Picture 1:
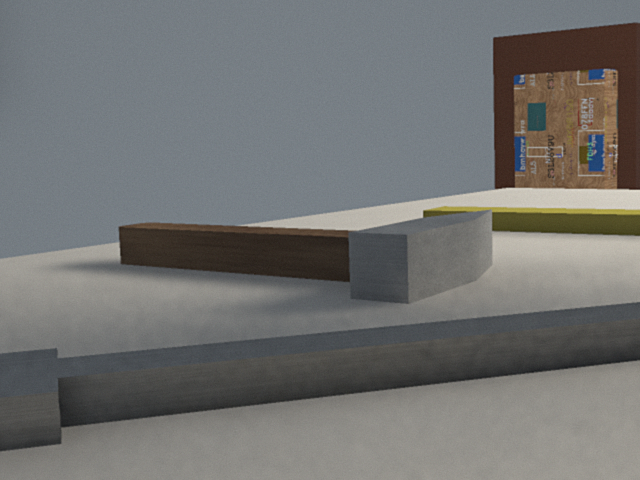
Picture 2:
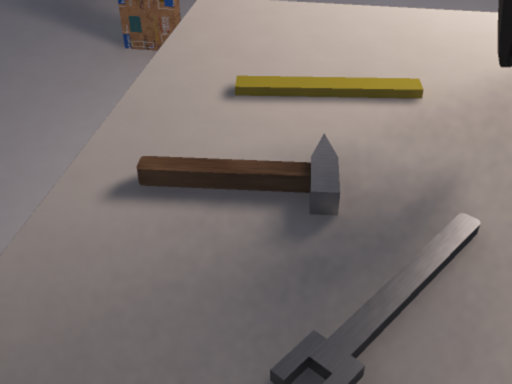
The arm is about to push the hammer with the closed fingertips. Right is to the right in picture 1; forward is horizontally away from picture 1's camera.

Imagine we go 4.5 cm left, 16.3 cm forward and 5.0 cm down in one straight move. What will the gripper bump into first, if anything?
Nothing
